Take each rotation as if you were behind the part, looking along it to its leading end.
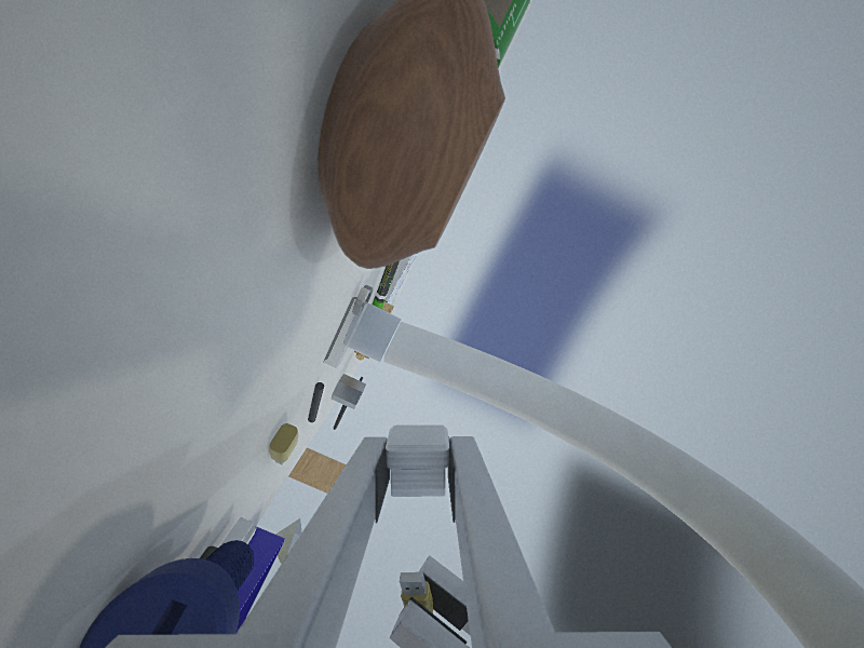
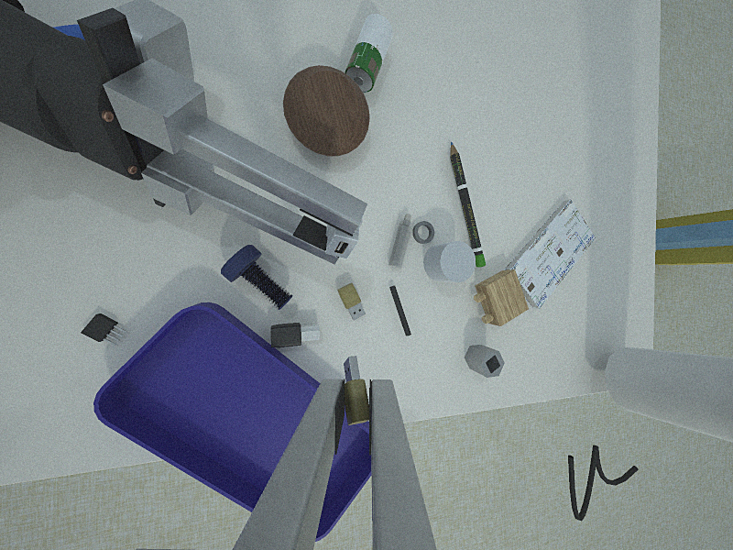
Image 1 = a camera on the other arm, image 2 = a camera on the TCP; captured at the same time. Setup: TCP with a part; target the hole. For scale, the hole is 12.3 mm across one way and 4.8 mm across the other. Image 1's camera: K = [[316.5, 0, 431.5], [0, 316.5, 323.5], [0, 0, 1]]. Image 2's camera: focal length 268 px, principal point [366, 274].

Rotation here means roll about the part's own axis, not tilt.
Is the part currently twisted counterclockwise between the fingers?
No
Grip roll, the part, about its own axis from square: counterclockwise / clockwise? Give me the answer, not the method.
Clockwise
